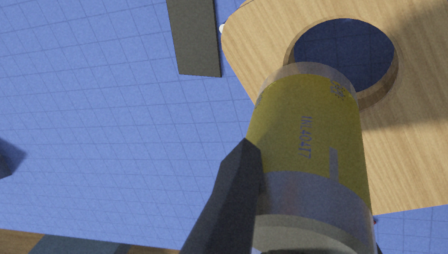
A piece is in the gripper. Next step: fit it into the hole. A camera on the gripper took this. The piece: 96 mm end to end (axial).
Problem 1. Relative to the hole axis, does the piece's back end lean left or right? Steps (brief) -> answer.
Leading end at (306, 103)
50 mm back along its center line: (299, 181)
If it were straight, that would be at (289, 174)
The difference has a component of 11.0 px right
At about 2.83 px/mm, that's 11.0 / 2.83 = 3.9 mm
Its back end leans asin(3.9 / 50) = 4° that way, so its leading end points left
Final answer: Right
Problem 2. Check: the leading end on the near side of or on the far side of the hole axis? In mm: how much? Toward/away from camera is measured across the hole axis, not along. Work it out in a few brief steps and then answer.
Leading end at (306, 103), hole at (340, 72)
Gap along the axis ≈ 3.7 mm
Pushed straight in, it lands at (307, 99)
Its miss has a component of 31.1 px to the far side
Scale that way ≈ 1.88 px/mm
Offset = 31.1 / 1.88 = 16.5 mm
Final answer: Far side, 16.5 mm
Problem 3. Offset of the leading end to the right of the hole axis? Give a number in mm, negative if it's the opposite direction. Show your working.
Leading end at (306, 103), hole at (340, 72)
Gap along the axis ≈ 3.7 mm
Pushed straight in, it lands at (307, 99)
Its miss has a component of 28.2 px left
Scale that way ≈ 2.18 px/mm
Offset = 28.2 / 2.18 = 12.9 mm
Final answer: -12.9
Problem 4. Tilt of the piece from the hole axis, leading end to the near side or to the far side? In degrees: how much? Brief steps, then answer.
Leading end at (306, 103)
50 mm back along its center line: (299, 181)
If it were straight, that would be at (289, 174)
The difference has a component of 5.4 px to the far side
At about 2.02 px/mm, that's 5.4 / 2.02 = 2.7 mm
Its back end leans asin(2.7 / 50) = 3° that way, so its leading end points to the near side
Final answer: Near side, 3°
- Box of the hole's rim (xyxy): [286, 19, 399, 117]
